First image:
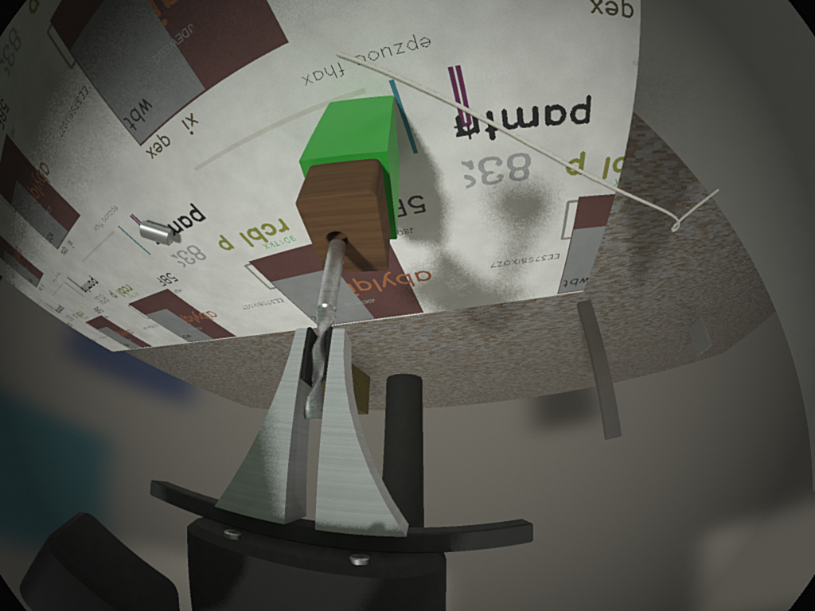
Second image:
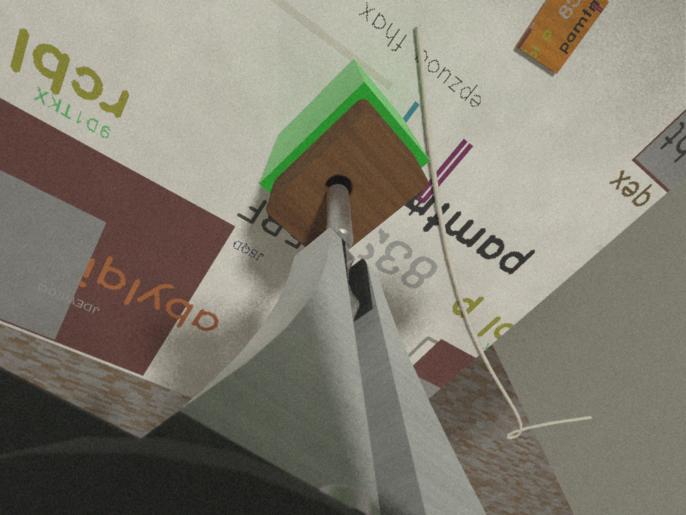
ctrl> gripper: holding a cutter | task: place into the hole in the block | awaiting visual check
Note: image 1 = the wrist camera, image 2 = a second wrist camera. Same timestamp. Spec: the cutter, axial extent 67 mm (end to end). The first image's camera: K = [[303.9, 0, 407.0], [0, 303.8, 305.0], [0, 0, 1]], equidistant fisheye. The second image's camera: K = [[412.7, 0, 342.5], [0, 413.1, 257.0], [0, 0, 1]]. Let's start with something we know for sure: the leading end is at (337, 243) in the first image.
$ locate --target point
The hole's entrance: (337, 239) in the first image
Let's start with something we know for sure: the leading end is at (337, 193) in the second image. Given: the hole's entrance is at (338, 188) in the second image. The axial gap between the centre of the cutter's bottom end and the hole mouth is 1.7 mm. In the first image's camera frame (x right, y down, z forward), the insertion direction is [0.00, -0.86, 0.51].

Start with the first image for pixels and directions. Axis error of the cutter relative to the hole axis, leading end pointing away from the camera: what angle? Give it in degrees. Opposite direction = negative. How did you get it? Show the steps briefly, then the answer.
If it were straight, the cutter would be seen about 49° from end-on
It's seen about 49° from end-on
Its back end leans 49 - 49 = 0°
Final answer: 0

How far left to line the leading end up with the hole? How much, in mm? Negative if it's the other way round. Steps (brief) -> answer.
Leading end at (337, 243), hole at (337, 239)
Gap along the axis ≈ 1.7 mm
Pushed straight in, it lands at (338, 240)
Its miss has a component of 1.5 px right
Scale that way ≈ 2.5 px/mm
Offset = 1.5 / 2.5 = 0.6 mm
Final answer: 0.6

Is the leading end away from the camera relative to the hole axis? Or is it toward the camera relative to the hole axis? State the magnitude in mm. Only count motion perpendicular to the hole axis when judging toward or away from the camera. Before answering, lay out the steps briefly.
The first image: leading end at (337, 243), hole at (337, 239)
The second image: leading end at (337, 193), hole at (338, 188)
Let g be the gap along the axis, d the offset away from the first image's camera, and s the offset to the right in the first image
s ≈ 0.6 mm
In the first image it looks 1.6 mm out along the axis: 0.75 g + 0.66 d = 1.6
In the second image it looks -0.3 mm across the axis (right is positive): -0.94 d + 0.34 s = -0.3
Solving: g = 1.7 mm, d = 0.5 mm
Final answer: Away, 0.5 mm
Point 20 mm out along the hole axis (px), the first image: (329, 280)
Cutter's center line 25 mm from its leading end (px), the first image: (328, 297)
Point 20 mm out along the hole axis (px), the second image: (339, 217)
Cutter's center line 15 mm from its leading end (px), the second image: (338, 214)
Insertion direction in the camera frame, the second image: [-0.03, -0.53, 0.85]
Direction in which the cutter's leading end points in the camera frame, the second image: [-0.03, -0.53, 0.85]
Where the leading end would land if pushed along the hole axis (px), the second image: (337, 191)
